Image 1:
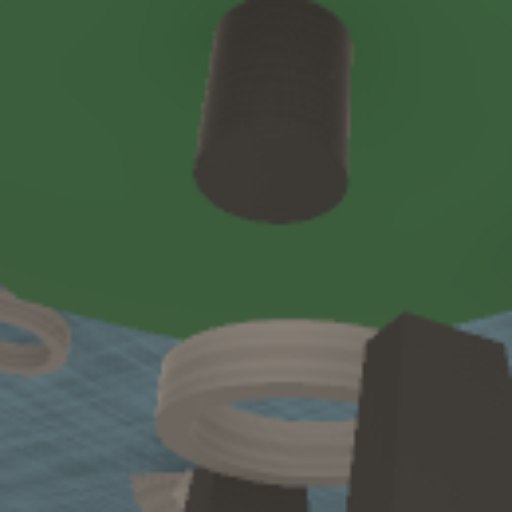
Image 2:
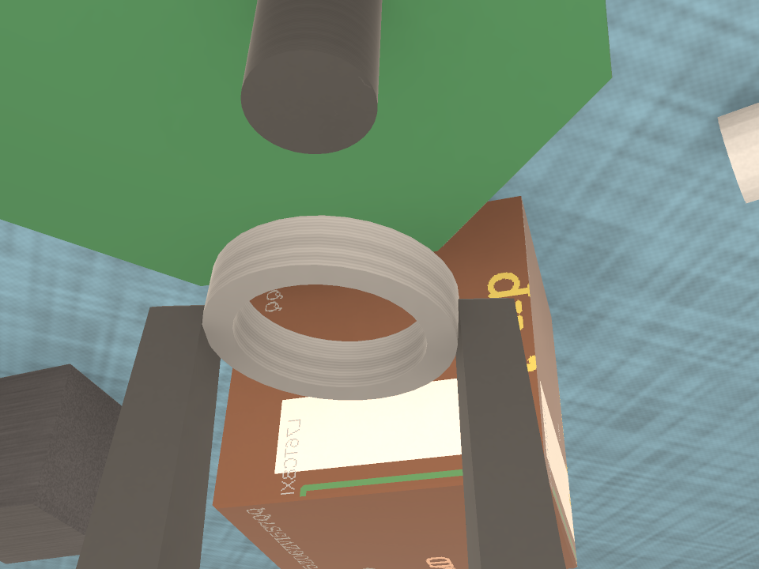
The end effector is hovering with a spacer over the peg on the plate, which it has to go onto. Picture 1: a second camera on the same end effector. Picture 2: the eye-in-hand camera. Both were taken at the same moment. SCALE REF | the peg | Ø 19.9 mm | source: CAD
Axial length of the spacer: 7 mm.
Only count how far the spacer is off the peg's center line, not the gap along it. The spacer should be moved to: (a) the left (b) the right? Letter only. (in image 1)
a
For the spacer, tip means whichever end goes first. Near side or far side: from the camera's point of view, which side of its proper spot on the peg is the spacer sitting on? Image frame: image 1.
Near side
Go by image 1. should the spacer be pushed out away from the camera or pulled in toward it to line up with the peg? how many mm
pushed out away from the camera, 3.0 mm
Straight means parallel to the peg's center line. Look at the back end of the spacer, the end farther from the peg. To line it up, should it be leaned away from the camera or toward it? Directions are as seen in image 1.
Toward it
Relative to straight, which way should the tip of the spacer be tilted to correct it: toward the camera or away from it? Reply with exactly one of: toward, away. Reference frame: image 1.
away
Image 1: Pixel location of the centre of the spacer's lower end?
[306, 382]
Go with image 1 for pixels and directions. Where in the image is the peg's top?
[270, 179]
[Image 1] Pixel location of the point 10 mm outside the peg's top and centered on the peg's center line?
[265, 242]
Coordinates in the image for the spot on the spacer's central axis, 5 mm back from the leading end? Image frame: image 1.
[305, 422]
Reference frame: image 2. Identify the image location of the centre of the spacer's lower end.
[335, 292]
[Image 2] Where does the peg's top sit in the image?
[309, 105]
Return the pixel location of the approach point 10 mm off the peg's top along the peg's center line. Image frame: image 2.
[303, 154]
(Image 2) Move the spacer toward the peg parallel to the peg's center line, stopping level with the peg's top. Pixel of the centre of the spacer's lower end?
[347, 124]
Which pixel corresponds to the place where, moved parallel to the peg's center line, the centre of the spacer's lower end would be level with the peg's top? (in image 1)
[317, 169]
